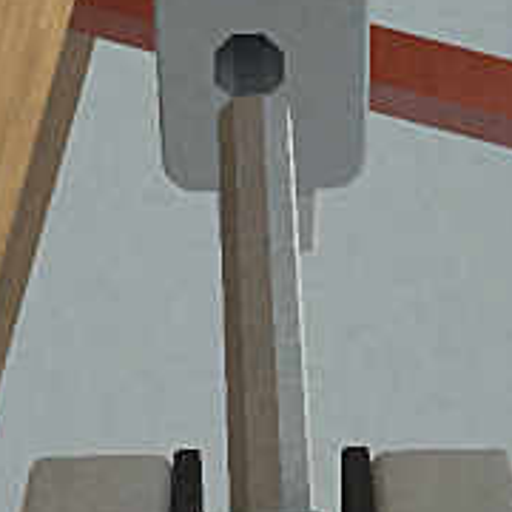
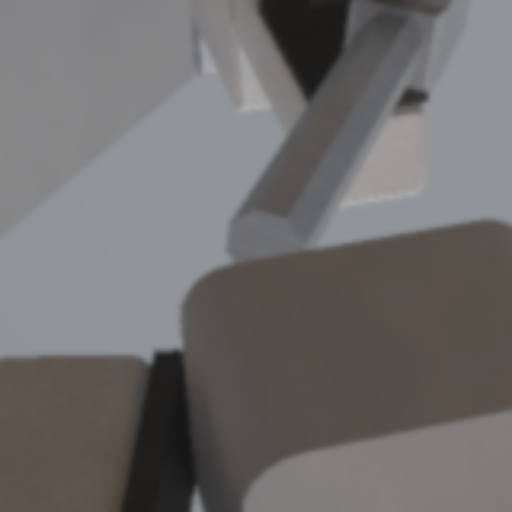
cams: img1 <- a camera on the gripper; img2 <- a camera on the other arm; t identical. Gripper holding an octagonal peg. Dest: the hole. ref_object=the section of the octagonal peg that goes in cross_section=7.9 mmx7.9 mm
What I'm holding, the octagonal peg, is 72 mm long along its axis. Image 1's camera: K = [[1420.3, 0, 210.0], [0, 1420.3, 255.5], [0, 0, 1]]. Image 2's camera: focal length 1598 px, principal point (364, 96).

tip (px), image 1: (254, 116)
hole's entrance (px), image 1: (248, 67)
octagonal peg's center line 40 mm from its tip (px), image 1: (269, 443)
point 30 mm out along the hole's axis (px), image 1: (248, 169)
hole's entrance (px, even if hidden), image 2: (334, 355)
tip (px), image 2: (265, 248)
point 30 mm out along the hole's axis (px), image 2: (259, 186)
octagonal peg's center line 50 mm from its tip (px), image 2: (392, 41)
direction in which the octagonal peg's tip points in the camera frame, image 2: [-0.26, 0.43, -0.86]
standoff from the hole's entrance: 19.5 mm
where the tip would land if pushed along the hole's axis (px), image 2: (315, 365)
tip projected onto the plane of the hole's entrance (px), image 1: (253, 54)
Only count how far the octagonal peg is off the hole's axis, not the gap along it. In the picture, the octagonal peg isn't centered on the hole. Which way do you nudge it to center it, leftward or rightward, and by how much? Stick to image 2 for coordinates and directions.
Rightward, 1.9 mm
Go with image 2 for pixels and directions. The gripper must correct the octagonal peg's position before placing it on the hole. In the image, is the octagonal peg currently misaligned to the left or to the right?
To the left
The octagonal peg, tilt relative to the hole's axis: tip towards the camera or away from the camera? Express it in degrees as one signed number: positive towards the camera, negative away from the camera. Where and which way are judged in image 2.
11
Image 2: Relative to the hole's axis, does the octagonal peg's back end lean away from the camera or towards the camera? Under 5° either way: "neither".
away
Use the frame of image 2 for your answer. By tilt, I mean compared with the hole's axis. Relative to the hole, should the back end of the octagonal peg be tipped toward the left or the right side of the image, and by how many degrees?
Toward the left side, 29 degrees
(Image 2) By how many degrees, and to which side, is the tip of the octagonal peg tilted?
29° to the left
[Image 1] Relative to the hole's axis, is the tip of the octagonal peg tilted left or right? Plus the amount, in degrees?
left, 2°
